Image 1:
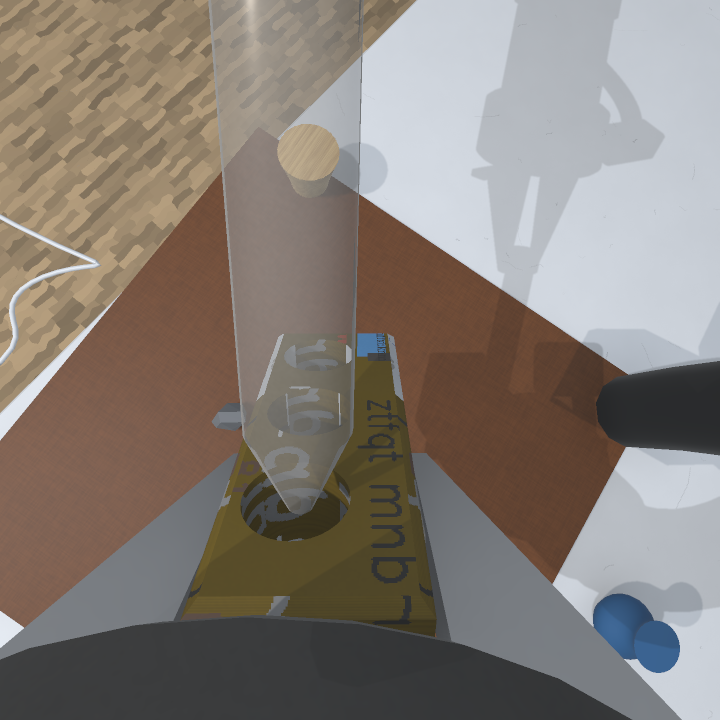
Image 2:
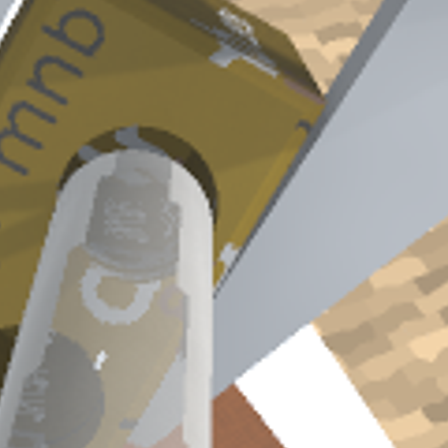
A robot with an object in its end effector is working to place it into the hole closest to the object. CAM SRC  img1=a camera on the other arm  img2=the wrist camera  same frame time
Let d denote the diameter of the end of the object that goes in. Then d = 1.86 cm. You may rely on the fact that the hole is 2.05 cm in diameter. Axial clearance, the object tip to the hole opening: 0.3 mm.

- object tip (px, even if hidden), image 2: [138, 186]
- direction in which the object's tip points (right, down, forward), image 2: [-0.01, -0.31, 0.95]
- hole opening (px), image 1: [296, 497]
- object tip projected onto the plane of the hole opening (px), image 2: [138, 185]
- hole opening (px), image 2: [137, 205]
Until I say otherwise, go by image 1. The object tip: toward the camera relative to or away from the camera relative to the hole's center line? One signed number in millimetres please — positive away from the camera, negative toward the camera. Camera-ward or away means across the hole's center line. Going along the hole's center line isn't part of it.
-2.5
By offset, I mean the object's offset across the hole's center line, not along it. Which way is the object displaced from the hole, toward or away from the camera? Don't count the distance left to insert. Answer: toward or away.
toward
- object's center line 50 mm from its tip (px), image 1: [293, 227]
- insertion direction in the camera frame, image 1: [-0.01, 0.89, 0.45]
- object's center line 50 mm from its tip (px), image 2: [118, 328]
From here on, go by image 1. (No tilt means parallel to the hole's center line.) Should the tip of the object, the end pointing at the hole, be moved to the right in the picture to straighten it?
Yes
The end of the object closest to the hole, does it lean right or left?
It leans left.
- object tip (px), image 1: [300, 505]
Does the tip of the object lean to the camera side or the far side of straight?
It leans to the camera side, by 4°.
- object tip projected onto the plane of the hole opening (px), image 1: [300, 506]
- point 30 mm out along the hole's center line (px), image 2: [140, 272]
